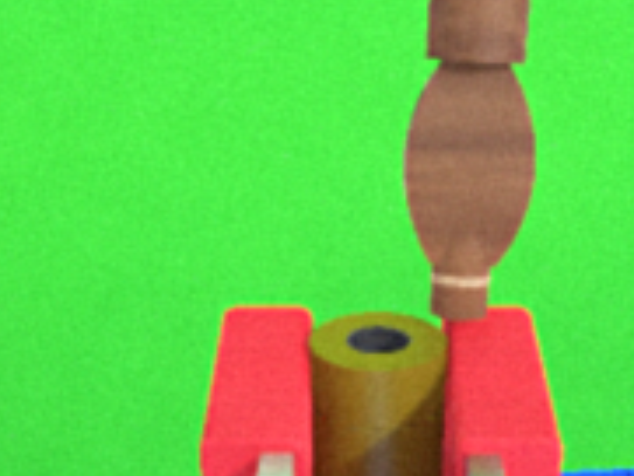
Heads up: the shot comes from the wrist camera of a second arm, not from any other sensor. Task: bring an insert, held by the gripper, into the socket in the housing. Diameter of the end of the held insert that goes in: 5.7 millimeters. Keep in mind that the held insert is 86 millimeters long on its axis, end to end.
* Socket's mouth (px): (378, 340)
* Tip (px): (457, 315)
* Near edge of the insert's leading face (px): (458, 320)
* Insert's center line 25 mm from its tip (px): (475, 56)
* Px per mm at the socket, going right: 10.3
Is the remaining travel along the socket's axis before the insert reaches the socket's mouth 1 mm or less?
Yes
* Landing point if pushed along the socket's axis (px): (457, 323)
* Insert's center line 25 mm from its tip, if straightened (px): (466, 65)
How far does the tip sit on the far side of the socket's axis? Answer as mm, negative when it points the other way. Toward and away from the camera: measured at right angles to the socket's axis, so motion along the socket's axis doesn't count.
4
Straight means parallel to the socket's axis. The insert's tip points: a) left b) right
a
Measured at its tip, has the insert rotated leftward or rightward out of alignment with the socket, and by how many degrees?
Leftward, 2°
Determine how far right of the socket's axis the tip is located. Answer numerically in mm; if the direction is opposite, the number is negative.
8
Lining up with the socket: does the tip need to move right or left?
Left
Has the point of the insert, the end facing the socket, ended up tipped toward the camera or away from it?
Toward the camera
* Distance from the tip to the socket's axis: 9 mm
